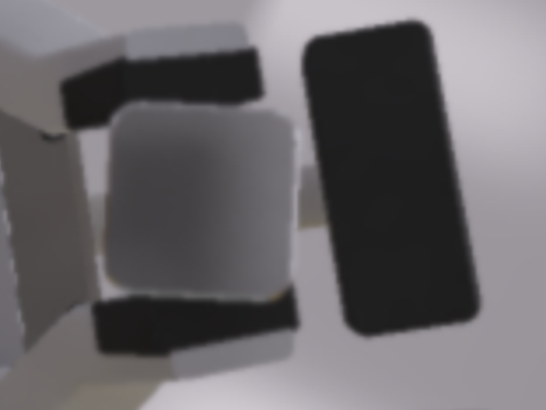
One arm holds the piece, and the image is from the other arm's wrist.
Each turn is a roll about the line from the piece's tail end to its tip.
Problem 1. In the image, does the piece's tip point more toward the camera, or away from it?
toward
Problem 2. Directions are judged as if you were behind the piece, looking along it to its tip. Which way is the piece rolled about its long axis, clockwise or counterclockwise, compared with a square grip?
counterclockwise
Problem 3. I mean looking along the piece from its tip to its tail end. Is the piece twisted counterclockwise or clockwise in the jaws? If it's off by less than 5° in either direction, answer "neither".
clockwise
